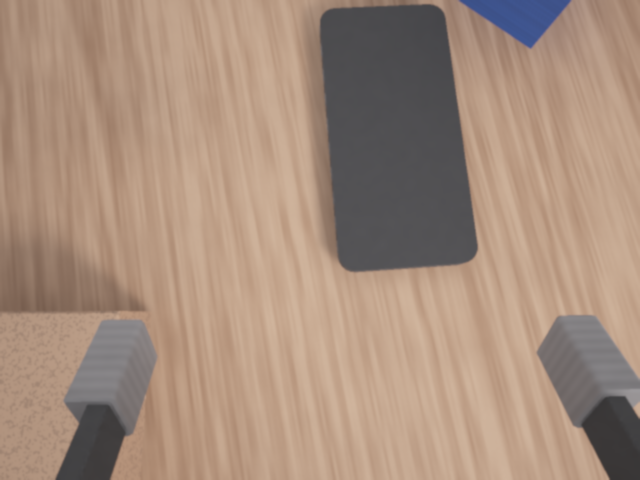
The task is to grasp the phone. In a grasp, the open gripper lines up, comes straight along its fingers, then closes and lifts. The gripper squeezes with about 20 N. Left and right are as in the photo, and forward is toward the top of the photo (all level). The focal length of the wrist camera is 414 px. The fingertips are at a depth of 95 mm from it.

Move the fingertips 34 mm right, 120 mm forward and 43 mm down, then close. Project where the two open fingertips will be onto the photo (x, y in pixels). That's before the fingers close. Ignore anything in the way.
(306, 9) and (539, 12)

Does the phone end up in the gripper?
No.

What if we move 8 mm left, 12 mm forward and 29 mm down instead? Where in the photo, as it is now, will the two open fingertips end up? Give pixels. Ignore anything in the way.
(164, 291) and (461, 289)

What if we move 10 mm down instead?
(167, 336) and (521, 332)

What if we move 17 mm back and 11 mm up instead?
(125, 433) and (582, 424)

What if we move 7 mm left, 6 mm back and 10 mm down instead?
(135, 362) and (495, 358)
